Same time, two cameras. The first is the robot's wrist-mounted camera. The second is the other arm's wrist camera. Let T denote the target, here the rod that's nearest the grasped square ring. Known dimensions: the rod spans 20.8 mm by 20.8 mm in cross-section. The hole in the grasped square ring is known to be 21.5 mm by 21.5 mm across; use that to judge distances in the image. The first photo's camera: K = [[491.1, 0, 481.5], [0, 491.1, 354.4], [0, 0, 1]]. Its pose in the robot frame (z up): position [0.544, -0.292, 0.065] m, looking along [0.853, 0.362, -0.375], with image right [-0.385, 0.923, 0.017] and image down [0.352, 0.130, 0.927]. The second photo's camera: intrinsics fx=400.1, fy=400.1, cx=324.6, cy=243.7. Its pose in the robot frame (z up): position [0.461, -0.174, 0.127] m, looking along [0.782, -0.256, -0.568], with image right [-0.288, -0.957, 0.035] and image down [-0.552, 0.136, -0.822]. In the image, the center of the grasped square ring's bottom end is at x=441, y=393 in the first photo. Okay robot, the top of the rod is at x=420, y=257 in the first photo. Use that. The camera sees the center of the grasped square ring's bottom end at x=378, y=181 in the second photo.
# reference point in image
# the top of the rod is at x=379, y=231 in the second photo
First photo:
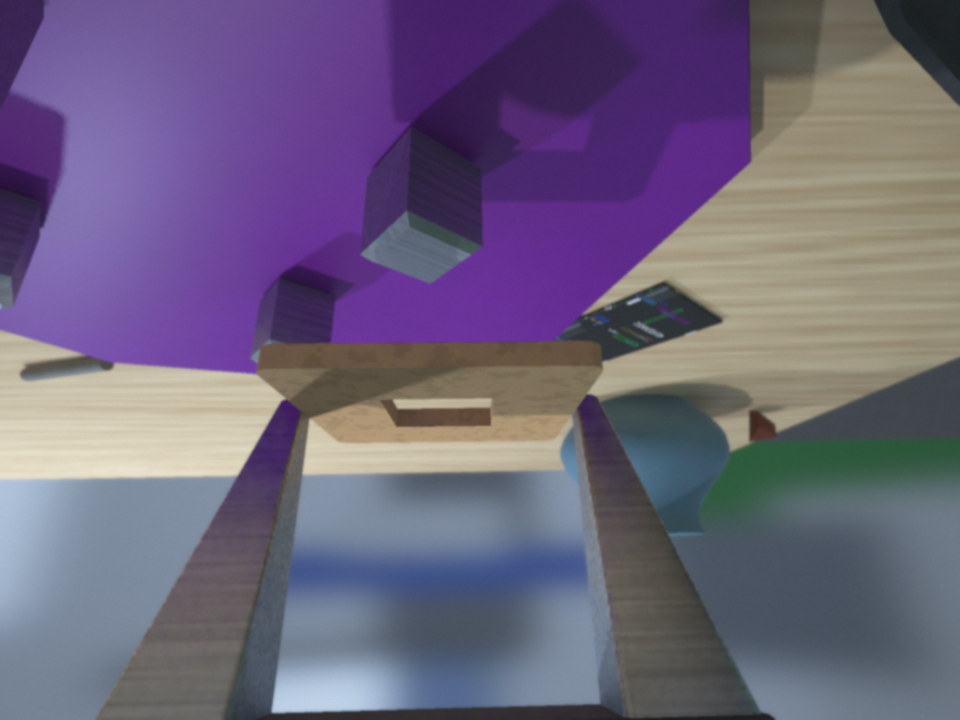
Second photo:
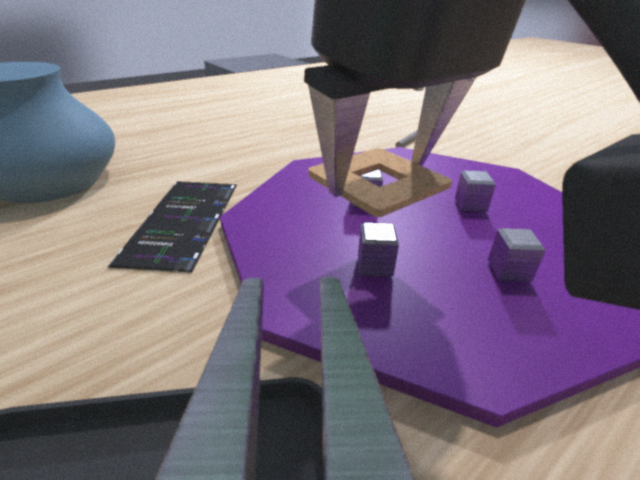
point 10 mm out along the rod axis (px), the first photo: x=419, y=295
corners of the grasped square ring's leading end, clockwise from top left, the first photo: x=254, y=343, x=604, y=339, x=552, y=424, x=341, y=426
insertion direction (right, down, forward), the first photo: [-0.02, -0.93, 0.37]
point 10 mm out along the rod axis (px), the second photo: x=381, y=216
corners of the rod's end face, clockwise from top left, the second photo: x=364, y=223, x=392, y=224, x=395, y=239, x=366, y=238
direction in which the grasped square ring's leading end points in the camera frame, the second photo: [-0.03, 0.82, 0.57]
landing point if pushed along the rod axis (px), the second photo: x=372, y=233
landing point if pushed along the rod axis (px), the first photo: x=443, y=259
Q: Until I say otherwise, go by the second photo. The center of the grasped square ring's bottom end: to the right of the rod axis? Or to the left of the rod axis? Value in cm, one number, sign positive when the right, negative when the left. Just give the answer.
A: -0.41
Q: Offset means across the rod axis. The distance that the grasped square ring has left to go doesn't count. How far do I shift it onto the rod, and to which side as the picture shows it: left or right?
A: 4.1 mm to the right
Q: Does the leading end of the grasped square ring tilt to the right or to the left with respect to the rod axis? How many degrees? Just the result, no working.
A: 0°
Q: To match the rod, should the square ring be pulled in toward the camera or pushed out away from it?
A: Pushed out
